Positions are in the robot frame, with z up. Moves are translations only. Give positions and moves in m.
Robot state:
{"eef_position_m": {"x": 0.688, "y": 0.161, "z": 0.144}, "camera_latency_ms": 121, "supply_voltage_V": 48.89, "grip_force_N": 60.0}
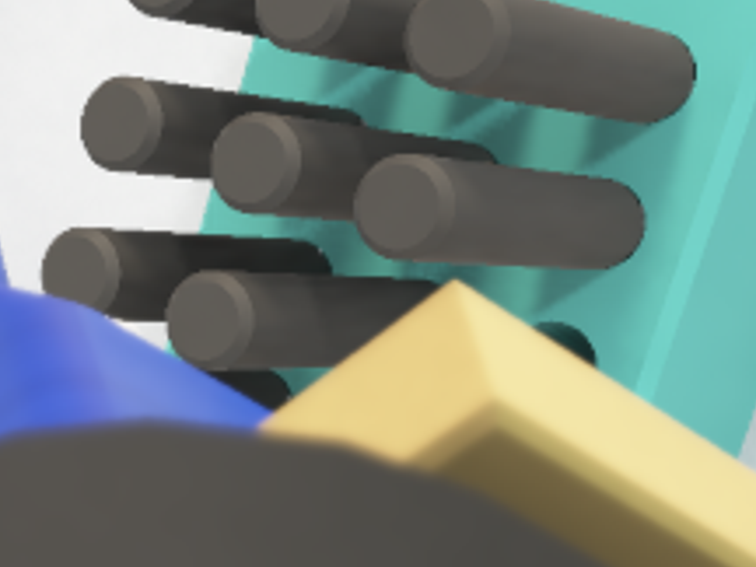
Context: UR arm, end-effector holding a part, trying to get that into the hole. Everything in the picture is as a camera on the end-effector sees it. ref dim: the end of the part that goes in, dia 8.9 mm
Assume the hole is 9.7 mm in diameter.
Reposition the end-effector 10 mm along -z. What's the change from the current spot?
{"x": 0.000, "y": 0.000, "z": -0.010}
